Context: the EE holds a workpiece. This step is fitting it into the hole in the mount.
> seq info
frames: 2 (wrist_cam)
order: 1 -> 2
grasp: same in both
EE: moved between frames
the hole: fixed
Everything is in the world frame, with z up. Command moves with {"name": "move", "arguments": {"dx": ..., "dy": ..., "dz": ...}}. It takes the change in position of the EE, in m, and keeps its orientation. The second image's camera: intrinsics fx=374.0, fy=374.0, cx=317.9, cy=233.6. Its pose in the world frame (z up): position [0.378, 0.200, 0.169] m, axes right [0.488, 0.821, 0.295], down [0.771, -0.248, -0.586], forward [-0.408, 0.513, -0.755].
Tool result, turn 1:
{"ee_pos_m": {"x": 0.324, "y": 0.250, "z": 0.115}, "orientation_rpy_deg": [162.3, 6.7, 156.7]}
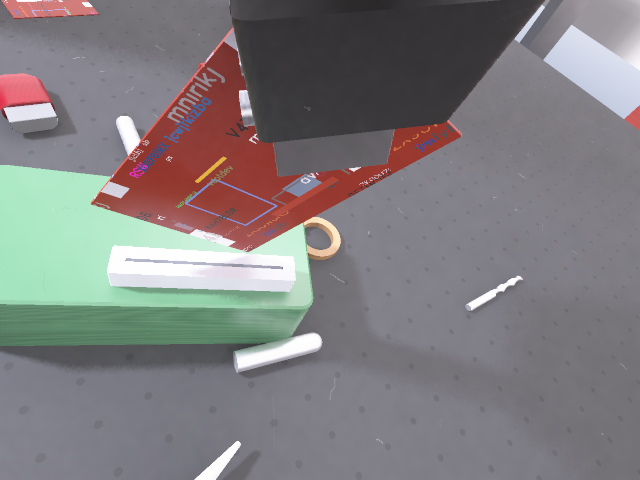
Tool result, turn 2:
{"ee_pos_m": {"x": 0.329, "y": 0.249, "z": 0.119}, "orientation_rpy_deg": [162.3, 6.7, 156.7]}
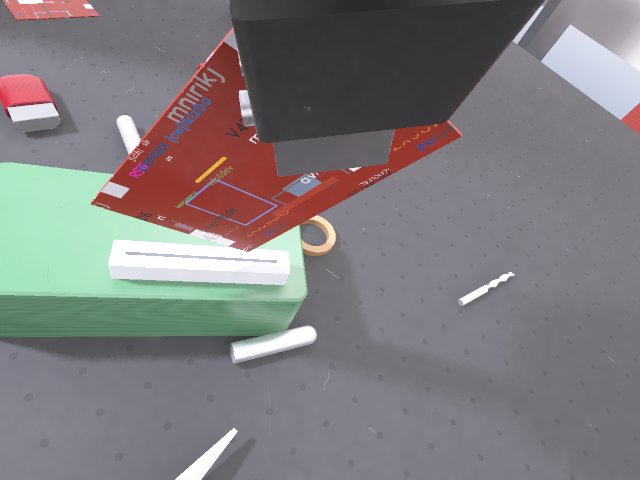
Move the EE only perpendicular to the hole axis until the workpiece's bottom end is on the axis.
{"name": "move", "arguments": {"dx": 0.003, "dy": 0.009, "dz": 0.000}}

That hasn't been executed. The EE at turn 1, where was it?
{"x": 0.324, "y": 0.250, "z": 0.115}
